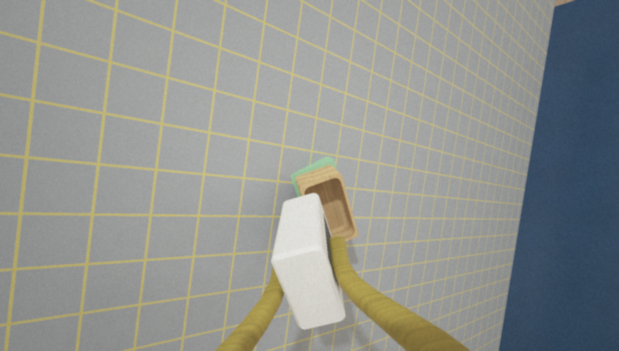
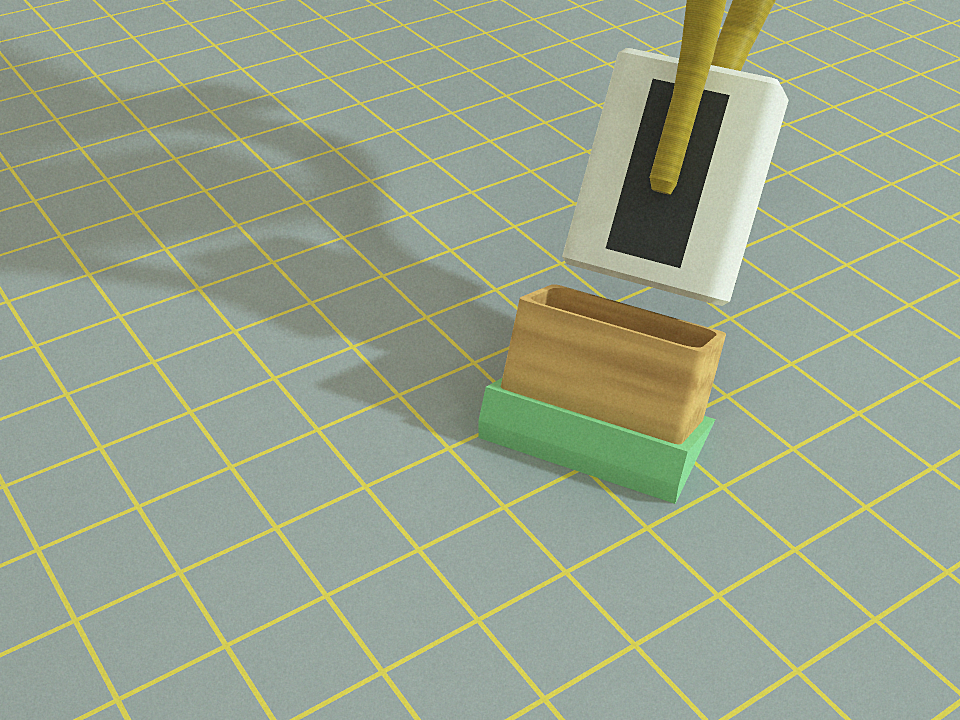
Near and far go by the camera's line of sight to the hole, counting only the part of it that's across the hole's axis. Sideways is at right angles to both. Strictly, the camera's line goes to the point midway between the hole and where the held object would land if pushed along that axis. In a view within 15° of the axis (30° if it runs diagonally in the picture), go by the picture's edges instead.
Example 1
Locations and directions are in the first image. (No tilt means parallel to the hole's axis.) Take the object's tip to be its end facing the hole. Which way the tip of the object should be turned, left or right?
It should be turned to the left.
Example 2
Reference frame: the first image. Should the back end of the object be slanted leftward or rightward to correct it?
It should be slanted rightward.
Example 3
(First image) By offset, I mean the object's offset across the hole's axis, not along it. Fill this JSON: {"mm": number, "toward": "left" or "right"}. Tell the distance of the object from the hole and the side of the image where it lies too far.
{"mm": 12.1, "toward": "left"}
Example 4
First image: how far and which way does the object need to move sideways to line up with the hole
12.1 mm right
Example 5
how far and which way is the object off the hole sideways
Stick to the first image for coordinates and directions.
12.1 mm left
